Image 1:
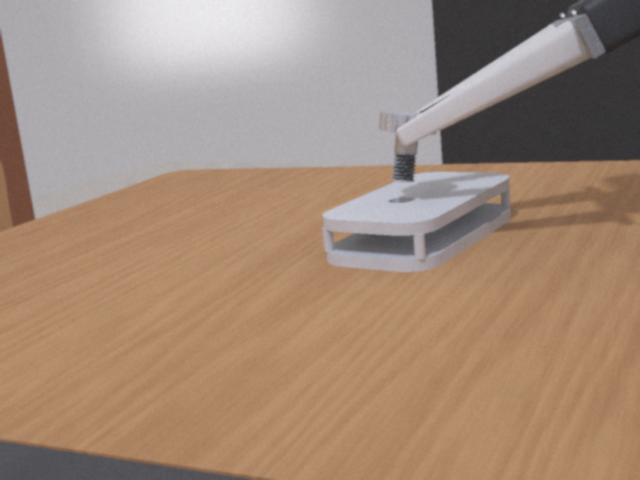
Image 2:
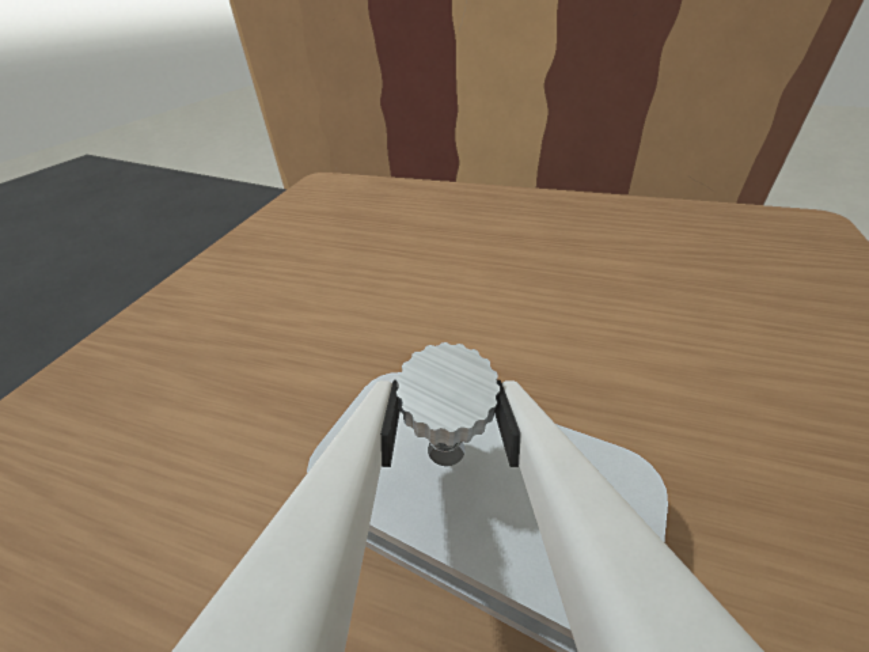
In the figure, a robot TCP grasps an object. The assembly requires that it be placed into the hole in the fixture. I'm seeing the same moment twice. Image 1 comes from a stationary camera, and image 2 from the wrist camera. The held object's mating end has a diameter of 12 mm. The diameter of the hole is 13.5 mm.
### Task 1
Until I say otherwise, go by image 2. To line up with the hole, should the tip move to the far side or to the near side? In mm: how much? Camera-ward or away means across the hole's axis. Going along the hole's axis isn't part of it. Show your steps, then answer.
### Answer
Image 2: tip at (445, 436), hole at (446, 449)
Image 1: tip at (402, 180), hole at (401, 200)
Let g be the gap along the axis, d the offset away from image 2's camera, and s the offset to the right in image 2
s ≈ 0.0 mm
In image 2 it looks 4.2 mm out along the axis: 0.54 g + 0.84 d = 4.2
In image 1 it looks 9.7 mm out along the axis: 0.98 g + 0.21 s = 9.7
Solving: g = 9.9 mm, d = -1.4 mm
Answer: 1.4 mm to the far side
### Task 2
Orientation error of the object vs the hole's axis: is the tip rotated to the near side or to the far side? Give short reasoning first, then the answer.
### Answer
If it were straight, the object would be seen about 34° from end-on
It's seen about 25° from end-on
Its top leans 34 - 25 = 9° to the near side, so its tip points to the far side
Answer: far side
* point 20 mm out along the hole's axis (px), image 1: (398, 161)
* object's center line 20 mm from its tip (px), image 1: (406, 141)
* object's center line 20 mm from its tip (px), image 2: (446, 408)
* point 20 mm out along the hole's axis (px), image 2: (444, 415)
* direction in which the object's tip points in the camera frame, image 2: [0.00, 0.64, 0.77]
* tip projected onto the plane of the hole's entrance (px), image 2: (446, 452)
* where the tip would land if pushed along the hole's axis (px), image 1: (404, 199)
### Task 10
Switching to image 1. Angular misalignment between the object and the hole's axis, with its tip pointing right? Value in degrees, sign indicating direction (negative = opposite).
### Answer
-9
